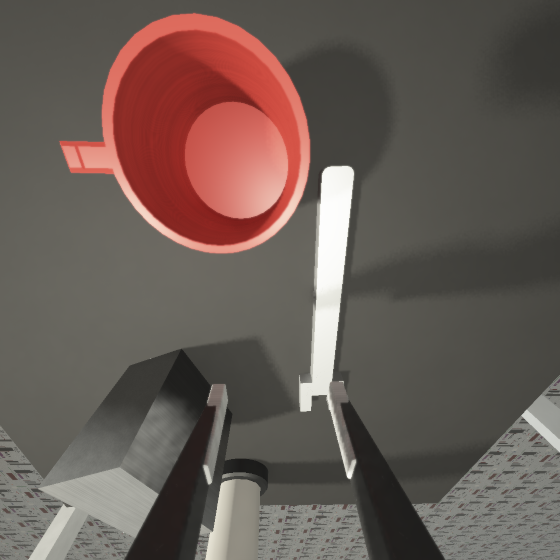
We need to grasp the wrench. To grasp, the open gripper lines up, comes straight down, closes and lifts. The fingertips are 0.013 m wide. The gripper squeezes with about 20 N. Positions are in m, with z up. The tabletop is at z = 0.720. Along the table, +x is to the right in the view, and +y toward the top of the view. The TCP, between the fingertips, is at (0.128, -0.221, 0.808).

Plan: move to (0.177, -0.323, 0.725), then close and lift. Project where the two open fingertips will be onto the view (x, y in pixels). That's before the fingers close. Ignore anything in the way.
(292, 383) and (343, 382)

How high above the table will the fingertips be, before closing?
0.005 m

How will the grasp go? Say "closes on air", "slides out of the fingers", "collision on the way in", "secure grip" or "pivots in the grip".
pivots in the grip

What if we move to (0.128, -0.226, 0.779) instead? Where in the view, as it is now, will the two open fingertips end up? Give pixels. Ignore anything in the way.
(235, 359) and (318, 358)

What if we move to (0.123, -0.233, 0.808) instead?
(220, 404) and (318, 401)

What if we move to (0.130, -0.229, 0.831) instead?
(224, 444) and (342, 440)

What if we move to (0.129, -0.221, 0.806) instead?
(229, 389) and (329, 386)
